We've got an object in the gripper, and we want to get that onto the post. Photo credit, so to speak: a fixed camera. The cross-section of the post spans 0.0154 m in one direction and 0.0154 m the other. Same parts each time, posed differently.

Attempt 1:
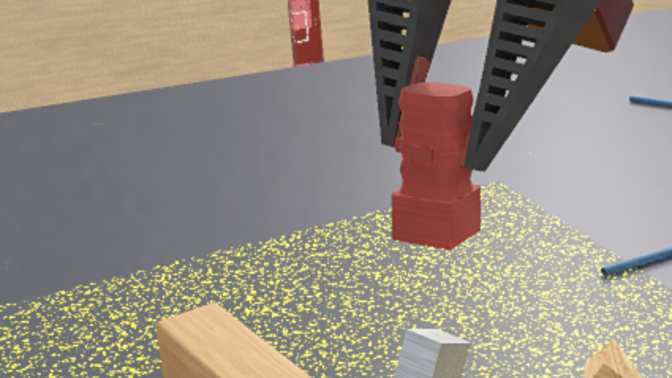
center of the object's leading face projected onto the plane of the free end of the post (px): [412, 328]
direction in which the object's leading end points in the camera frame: [-0.03, 0.96, 0.28]

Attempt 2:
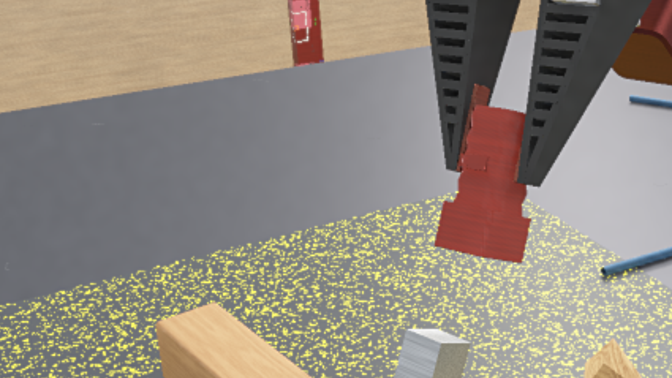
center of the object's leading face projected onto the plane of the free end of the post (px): [457, 335]
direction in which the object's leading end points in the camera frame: [-0.20, 0.98, -0.05]

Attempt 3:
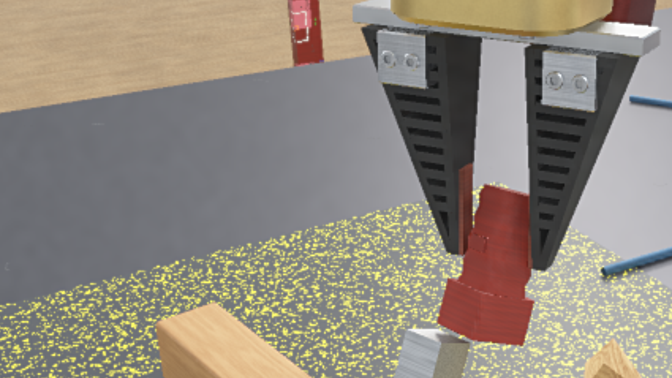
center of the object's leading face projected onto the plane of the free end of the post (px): [477, 343]
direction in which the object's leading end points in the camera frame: [-0.25, 0.97, 0.01]

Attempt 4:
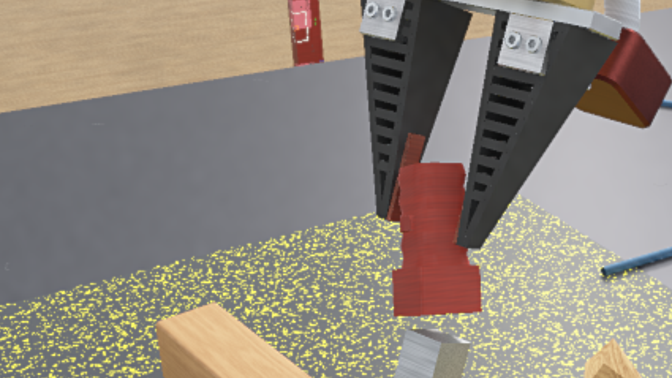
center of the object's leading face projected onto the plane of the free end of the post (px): [432, 334]
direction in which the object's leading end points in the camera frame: [0.05, 0.99, -0.10]

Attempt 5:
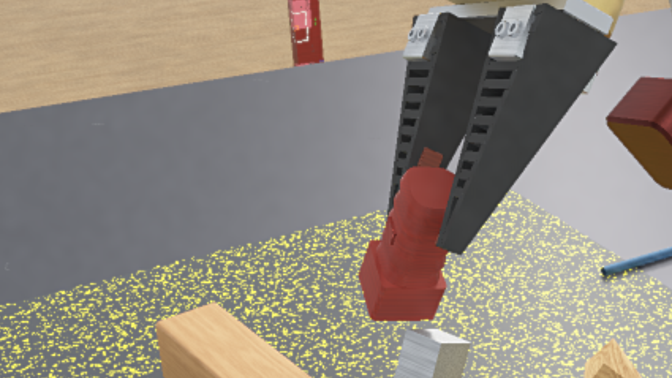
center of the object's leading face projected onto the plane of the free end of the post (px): [390, 318]
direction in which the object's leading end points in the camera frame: [-0.35, 0.75, 0.56]

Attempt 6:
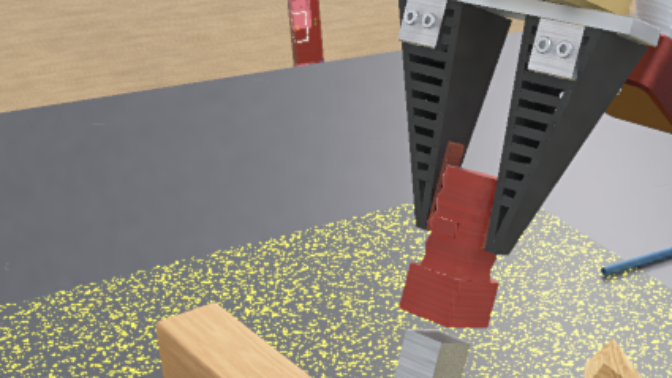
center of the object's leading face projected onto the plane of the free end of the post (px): [438, 335]
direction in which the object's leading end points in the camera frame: [-0.25, 0.97, 0.03]

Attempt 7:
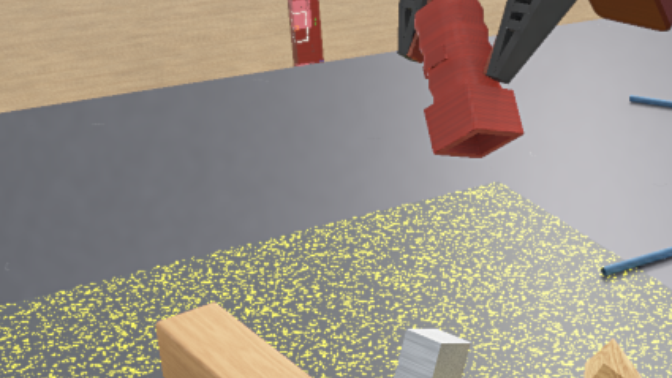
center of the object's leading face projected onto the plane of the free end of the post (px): [429, 336]
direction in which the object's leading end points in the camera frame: [0.24, 0.93, -0.28]

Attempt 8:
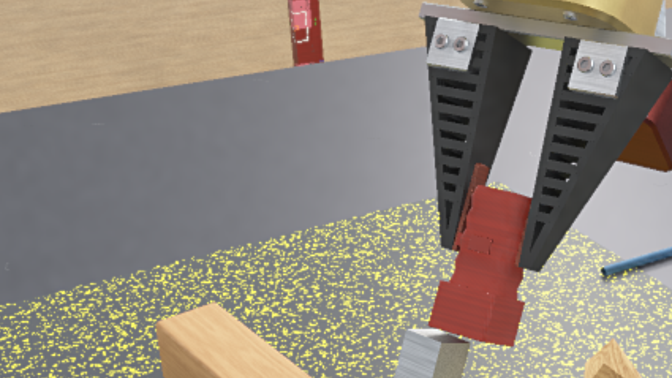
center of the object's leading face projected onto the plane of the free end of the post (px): [469, 342]
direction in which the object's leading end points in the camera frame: [-0.25, 0.96, -0.11]
